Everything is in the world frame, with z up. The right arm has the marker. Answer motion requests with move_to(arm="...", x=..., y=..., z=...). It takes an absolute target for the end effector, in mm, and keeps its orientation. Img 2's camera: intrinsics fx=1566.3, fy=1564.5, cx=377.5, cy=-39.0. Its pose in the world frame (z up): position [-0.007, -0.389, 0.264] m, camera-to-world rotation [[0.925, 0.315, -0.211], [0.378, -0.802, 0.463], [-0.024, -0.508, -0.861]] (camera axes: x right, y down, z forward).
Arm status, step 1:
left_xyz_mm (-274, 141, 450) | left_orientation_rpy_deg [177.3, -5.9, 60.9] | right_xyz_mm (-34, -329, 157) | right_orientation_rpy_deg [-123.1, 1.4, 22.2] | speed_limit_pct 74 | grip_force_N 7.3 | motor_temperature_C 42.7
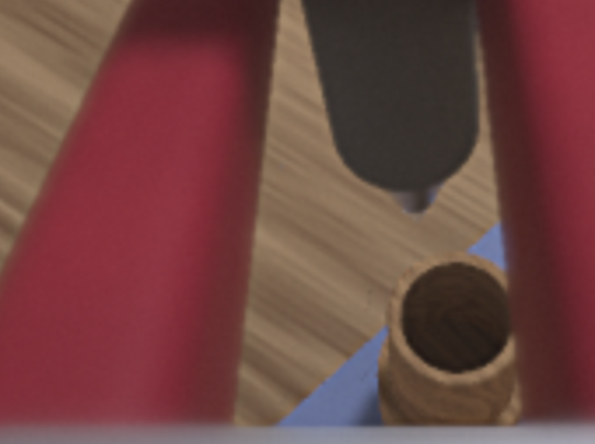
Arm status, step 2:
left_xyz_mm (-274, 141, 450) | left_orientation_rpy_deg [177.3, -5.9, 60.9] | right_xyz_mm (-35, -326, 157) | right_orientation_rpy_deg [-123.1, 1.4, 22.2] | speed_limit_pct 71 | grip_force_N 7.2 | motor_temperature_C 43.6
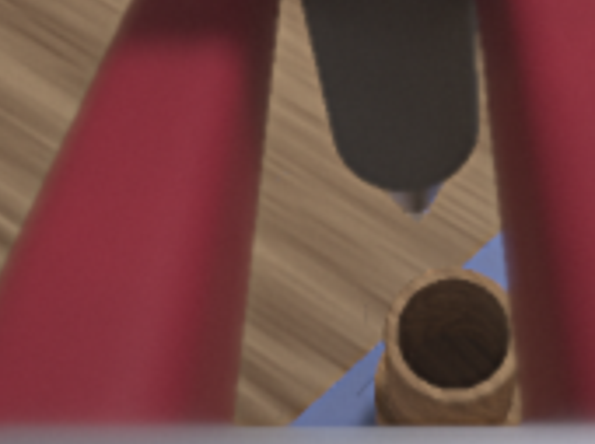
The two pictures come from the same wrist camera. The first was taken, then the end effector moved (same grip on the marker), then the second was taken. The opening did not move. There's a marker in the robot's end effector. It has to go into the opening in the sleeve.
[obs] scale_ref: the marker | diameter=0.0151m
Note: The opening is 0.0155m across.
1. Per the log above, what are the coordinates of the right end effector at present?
(-35, -326, 157)

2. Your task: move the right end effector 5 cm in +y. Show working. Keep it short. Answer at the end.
Now at (-35, -326, 157)
Move by (0, 50, 0)
x: -35 + 0 = -35
y: -326 + 50 = -276
z: 157 + 0 = 157
Final answer: move_to(arm="right", x=-35, y=-276, z=157)
